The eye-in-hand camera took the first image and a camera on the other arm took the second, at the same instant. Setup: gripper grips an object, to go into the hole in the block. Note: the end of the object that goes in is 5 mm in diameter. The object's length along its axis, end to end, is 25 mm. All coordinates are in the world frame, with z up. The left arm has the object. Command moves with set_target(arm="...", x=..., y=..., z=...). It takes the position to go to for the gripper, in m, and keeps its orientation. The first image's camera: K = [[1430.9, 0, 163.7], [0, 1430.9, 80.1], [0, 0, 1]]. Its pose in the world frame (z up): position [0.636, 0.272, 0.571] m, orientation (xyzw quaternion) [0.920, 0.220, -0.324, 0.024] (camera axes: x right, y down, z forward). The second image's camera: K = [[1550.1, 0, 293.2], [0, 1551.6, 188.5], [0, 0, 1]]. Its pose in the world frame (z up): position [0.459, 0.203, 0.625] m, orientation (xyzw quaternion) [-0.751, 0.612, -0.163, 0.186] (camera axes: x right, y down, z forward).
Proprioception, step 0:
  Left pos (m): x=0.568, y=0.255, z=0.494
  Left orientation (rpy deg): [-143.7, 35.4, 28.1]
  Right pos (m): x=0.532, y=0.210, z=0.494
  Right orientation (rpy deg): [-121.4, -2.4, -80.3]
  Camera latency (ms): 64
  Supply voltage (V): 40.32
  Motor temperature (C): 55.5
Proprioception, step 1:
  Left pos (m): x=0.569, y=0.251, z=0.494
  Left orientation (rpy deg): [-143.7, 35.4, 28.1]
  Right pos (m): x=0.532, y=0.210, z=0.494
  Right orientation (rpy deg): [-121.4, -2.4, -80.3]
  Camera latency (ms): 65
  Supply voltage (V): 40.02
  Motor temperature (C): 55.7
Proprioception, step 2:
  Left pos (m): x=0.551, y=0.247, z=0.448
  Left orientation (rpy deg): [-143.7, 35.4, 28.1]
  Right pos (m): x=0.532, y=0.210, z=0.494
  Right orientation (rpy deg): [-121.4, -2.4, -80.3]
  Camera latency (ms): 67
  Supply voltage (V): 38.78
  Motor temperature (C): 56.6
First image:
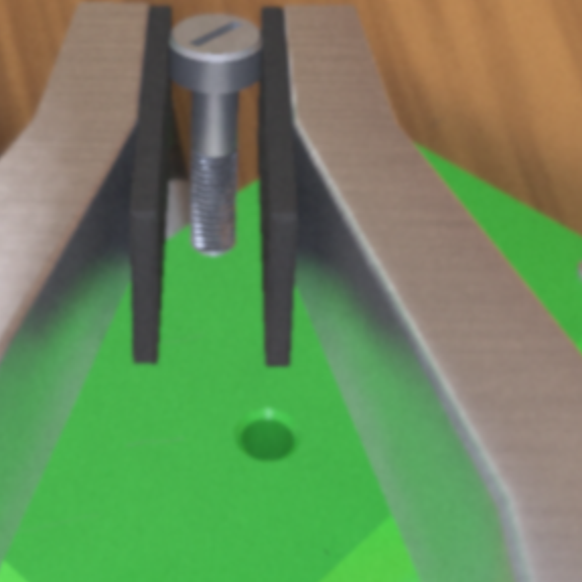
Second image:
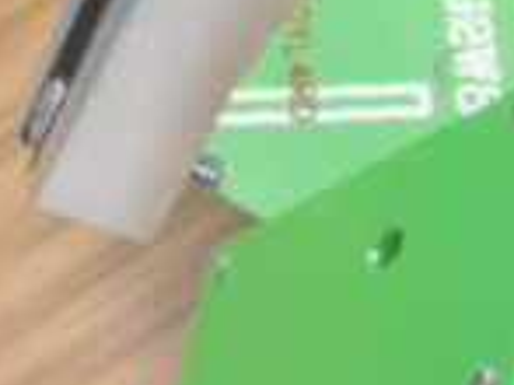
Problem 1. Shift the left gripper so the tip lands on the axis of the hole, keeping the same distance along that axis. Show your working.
Now at x=0.551, y=0.247, z=0.448
Move by x=0.005, y=0.003, z=-0.004
x: 0.551 + 0.005 = 0.556
y: 0.247 + 0.003 = 0.250
z: 0.448 - 0.004 = 0.444
So: set_target(arm="left", x=0.556, y=0.250, z=0.444)

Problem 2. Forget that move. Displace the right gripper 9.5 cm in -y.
set_target(arm="right", x=0.532, y=0.115, z=0.494)
